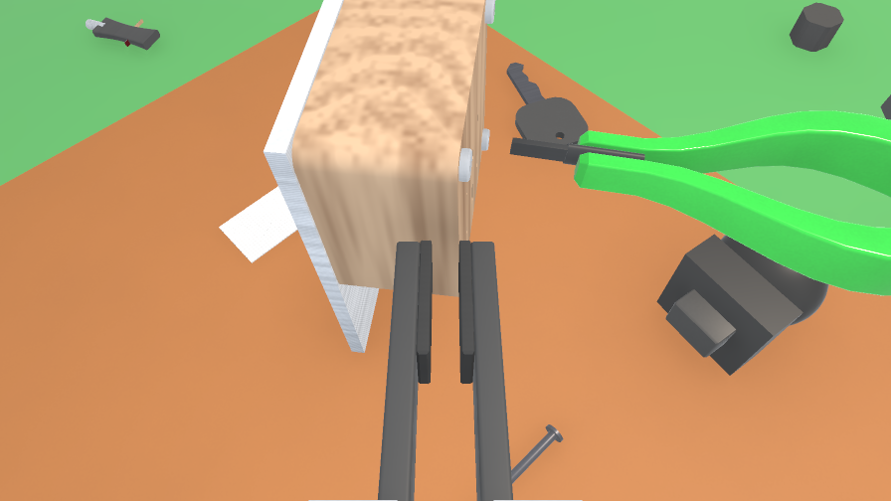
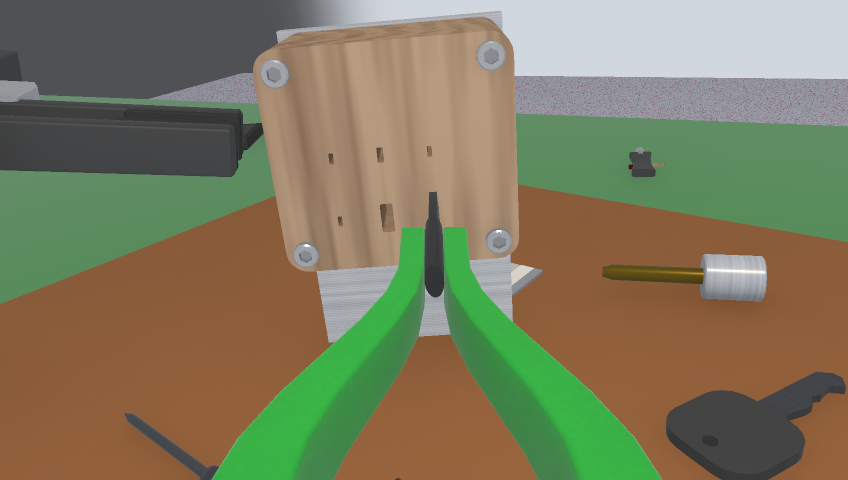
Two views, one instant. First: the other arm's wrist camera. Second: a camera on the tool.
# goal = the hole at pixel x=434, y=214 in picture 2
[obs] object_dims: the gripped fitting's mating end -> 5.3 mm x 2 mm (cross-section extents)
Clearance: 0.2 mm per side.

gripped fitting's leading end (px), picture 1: [511, 145]
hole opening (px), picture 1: [477, 160]
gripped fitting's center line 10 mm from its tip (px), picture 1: [546, 150]
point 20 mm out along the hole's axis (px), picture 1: [545, 166]
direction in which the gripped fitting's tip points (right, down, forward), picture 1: [-0.99, -0.15, 0.04]
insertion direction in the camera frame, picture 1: [-0.99, -0.10, 0.10]
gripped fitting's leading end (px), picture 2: [433, 201]
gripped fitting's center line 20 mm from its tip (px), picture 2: [434, 240]
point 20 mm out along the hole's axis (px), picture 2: [435, 246]
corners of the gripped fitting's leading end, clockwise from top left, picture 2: [428, 191], [436, 191], [438, 210], [430, 211]
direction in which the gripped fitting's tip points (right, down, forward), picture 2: [0.01, -0.48, 0.88]
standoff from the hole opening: 9.6 mm
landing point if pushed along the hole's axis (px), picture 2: [433, 188]
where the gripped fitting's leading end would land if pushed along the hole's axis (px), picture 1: [477, 143]

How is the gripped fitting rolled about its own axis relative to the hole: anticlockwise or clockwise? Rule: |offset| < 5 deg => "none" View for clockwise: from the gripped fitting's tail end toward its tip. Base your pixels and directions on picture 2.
none

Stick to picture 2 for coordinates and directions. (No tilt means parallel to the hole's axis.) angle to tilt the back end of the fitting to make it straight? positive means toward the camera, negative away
+5°

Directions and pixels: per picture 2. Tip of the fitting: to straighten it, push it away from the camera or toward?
Away

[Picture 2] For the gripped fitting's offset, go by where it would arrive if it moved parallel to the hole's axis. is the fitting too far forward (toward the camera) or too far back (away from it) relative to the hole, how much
too far forward, 7.2 mm

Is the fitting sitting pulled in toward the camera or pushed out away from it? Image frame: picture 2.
Pulled in toward the camera, 7.2 mm.

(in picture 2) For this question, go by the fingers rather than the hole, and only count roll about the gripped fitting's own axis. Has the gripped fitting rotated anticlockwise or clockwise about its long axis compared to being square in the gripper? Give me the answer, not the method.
anticlockwise

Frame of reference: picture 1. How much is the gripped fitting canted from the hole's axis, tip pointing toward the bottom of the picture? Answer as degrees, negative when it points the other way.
-3

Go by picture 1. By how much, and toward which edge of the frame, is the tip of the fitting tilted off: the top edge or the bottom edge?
3° toward the top edge
